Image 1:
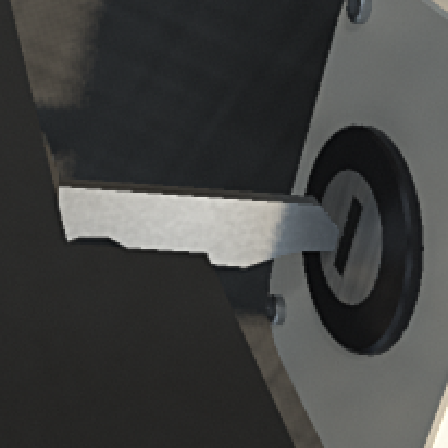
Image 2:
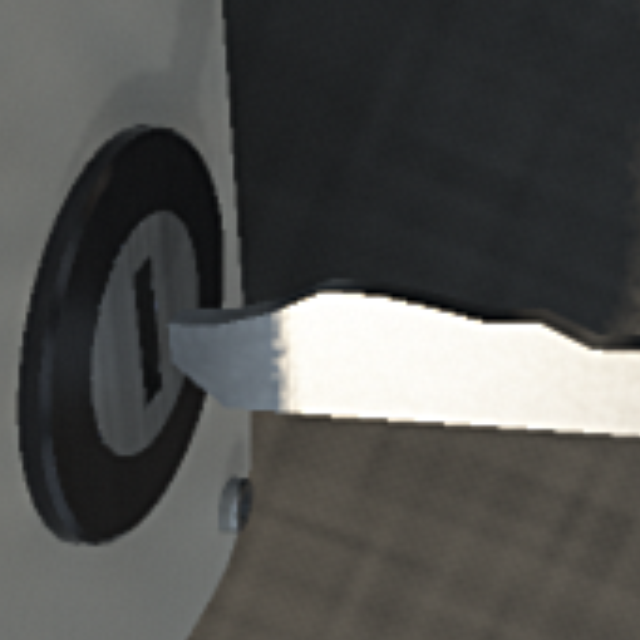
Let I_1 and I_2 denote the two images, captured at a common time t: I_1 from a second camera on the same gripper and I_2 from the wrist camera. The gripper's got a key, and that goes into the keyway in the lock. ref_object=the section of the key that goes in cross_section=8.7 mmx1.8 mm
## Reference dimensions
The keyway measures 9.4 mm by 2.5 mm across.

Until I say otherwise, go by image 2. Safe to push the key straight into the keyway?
Yes. It's lined up and straight, so slide it straight in.
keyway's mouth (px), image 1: (348, 236)
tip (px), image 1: (333, 236)
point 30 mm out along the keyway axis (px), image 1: (82, 218)
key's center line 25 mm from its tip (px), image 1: (111, 220)
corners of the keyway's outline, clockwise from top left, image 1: (354, 194), (363, 206), (342, 278), (333, 264)
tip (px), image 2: (176, 335)
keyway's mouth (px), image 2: (147, 332)
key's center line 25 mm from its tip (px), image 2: (591, 364)
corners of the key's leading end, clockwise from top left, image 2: (180, 308), (183, 345), (171, 361), (168, 324)
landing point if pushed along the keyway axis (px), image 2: (146, 333)
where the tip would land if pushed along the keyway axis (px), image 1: (348, 237)
